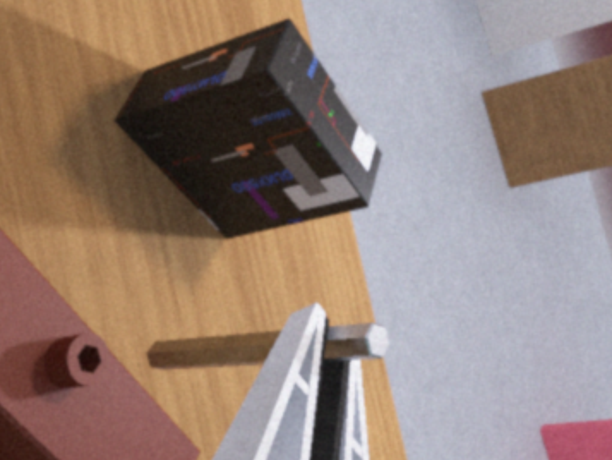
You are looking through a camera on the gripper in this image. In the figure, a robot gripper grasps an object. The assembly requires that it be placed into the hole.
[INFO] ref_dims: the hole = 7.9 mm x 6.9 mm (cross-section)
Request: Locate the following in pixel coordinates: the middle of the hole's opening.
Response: (89, 358)

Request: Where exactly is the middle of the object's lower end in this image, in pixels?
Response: (157, 355)

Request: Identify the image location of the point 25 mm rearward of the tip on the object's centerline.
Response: (225, 351)

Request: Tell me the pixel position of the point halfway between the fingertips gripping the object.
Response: (325, 335)

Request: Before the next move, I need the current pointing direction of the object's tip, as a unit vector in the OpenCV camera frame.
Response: [-0.80, 0.16, 0.58]

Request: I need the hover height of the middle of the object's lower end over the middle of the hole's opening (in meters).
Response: 0.0251

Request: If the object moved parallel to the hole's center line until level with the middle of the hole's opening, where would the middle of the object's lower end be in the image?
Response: (84, 366)

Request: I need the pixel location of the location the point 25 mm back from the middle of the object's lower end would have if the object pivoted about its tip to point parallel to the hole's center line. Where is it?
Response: (238, 343)

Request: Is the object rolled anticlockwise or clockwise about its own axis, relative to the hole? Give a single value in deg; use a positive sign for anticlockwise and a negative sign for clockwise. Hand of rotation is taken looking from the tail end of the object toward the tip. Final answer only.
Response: +1

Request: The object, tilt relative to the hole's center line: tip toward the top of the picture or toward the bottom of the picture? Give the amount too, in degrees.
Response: 3° up

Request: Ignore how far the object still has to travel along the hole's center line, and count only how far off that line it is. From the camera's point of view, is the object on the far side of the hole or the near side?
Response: The near side

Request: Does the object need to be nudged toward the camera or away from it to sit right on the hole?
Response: Away from it

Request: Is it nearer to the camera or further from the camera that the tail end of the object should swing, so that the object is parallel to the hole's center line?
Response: further

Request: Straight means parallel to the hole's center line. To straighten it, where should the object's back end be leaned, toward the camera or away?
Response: It should be leaned away from the camera.

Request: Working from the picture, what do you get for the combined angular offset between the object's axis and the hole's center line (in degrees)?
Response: 11
